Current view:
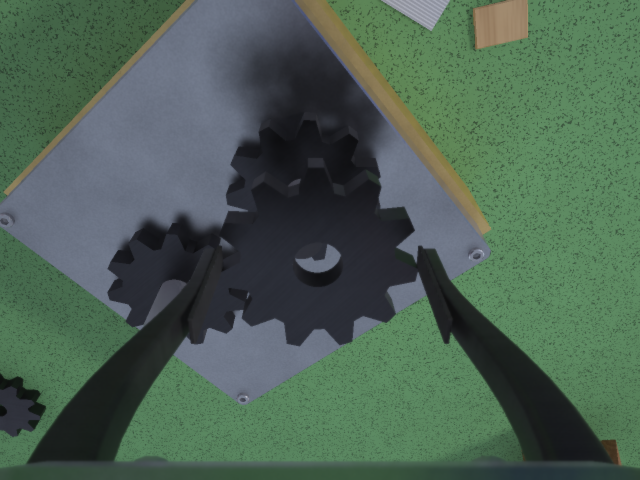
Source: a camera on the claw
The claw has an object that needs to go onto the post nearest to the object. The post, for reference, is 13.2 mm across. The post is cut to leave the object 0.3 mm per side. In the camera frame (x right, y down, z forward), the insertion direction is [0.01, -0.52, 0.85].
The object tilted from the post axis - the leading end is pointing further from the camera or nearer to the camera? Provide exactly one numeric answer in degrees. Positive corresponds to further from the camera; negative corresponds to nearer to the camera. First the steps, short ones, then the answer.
Leading end at [317, 251]
10 mm back along its center line: [318, 268]
If it were straight, that would be at [317, 271]
The difference has a component of 3.3 px nearer to the camera
At about 3.05 px/mm, that's 3.3 / 3.05 = 1.1 mm
Its back end leans asin(1.1 / 10) = 6° that way, so its leading end points further from the camera
So: 6
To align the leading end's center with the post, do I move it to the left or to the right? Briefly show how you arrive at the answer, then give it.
Leading end at [317, 251], post at [300, 240]
Gap along the axis ≈ 7.8 mm
Pushed straight on, it lands at [317, 237]
Its miss has a component of 16.7 px to the right
Scale that way ≈ 3.33 px/mm
Offset = 16.7 / 3.33 = 5.0 mm
So: Left
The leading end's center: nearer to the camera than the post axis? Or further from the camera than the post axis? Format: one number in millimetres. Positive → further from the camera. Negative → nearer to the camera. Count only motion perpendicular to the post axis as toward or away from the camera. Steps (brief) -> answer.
Leading end at [317, 251], post at [300, 240]
Gap along the axis ≈ 7.8 mm
Pushed straight on, it lands at [317, 237]
Its miss has a component of 4.4 px nearer to the camera
Scale that way ≈ 2.83 px/mm
Offset = 4.4 / 2.83 = 1.6 mm
So: -1.6
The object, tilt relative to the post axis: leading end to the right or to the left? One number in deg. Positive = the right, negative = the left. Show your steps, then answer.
Leading end at [317, 251]
10 mm back along its center line: [318, 268]
If it were straight, that would be at [317, 271]
The difference has a component of 0.9 px to the right
At about 3.71 px/mm, that's 0.9 / 3.71 = 0.2 mm
Its back end leans asin(0.2 / 10) = 1° that way, so its leading end points to the left
So: -1
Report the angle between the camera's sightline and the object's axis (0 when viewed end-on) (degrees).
27
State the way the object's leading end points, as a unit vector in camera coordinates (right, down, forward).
[-0.02, -0.43, 0.90]
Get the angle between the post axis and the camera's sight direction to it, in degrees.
32
